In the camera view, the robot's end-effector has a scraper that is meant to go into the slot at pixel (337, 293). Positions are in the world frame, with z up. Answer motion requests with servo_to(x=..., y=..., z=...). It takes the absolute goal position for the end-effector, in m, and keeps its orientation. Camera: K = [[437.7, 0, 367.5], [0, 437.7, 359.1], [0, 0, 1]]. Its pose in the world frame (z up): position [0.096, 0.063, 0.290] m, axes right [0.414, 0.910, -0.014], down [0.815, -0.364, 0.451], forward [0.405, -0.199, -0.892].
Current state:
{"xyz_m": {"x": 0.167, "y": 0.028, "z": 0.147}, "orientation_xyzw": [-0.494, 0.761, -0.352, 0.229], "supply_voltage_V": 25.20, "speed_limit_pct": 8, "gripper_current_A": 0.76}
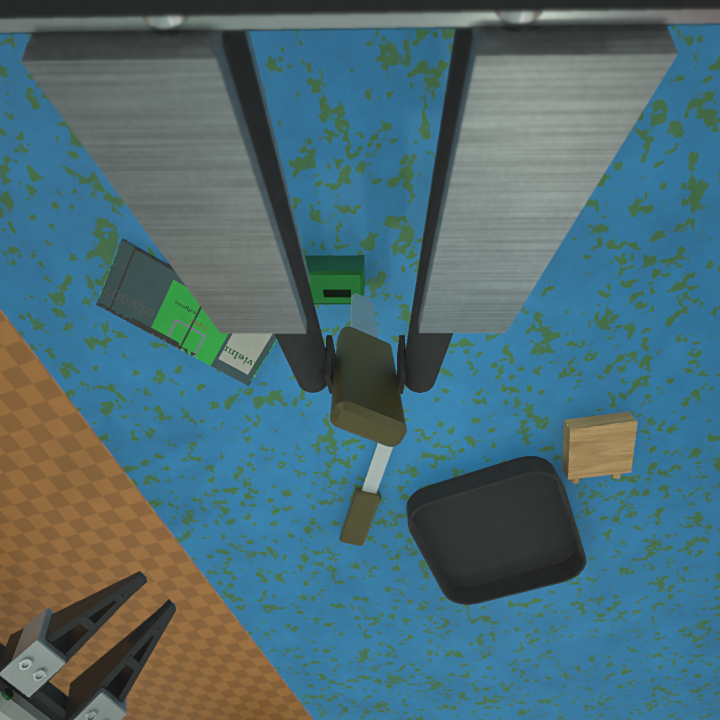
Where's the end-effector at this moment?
{"x": 0.167, "y": 0.028, "z": 0.147}
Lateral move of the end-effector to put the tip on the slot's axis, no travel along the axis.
servo_to(x=0.164, y=0.012, z=0.147)
